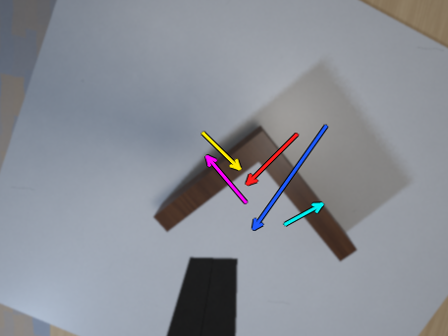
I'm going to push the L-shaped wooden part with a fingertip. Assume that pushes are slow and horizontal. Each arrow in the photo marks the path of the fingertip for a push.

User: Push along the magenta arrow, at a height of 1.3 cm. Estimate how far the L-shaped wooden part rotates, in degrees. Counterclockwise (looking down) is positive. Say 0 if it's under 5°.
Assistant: -13
